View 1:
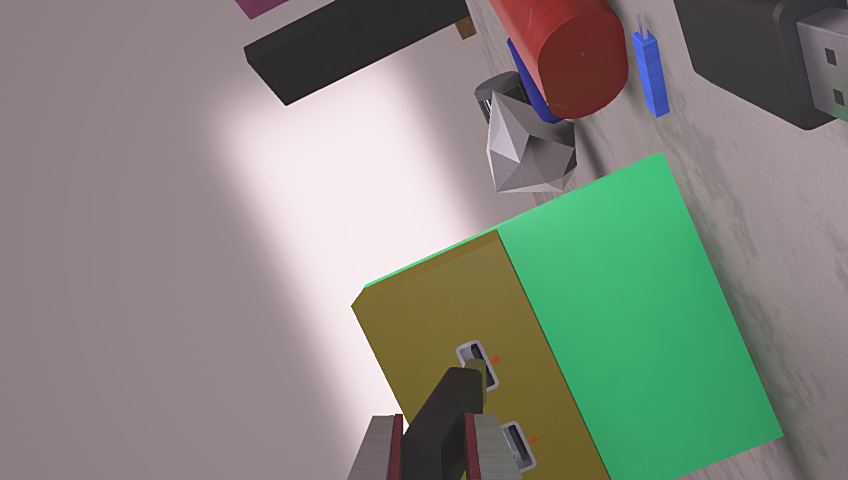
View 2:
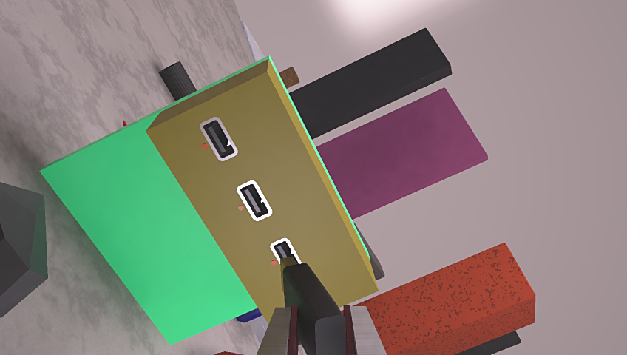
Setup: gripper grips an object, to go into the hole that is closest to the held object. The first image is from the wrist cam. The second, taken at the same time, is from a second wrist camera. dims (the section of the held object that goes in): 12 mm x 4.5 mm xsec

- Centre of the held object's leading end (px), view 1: (477, 380)
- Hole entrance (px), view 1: (477, 367)
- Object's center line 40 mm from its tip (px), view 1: (429, 463)
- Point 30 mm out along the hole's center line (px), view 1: (478, 408)
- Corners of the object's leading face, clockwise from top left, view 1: (469, 357), (486, 359), (486, 402), (469, 400)
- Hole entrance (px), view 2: (286, 256)
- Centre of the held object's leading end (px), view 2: (287, 273)
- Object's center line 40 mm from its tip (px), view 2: (324, 335)
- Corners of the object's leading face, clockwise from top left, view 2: (279, 258), (292, 256), (294, 287), (281, 289)
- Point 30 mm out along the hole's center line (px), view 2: (287, 307)
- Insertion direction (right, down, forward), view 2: [-0.06, -0.39, 0.92]
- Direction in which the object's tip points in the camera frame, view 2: [-0.31, -0.26, 0.91]
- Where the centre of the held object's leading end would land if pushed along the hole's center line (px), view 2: (286, 256)
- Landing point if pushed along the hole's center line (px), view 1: (477, 366)

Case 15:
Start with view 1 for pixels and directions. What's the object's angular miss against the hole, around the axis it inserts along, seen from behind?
24 degrees clockwise

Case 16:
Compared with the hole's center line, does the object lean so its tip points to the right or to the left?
Right

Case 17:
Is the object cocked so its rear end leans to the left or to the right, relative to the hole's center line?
Left

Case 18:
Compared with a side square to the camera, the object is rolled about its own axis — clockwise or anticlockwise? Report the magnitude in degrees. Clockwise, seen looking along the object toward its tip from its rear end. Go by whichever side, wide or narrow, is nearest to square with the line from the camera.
Anticlockwise, 28 deg

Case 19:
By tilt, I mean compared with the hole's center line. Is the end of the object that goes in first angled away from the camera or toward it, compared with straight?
toward
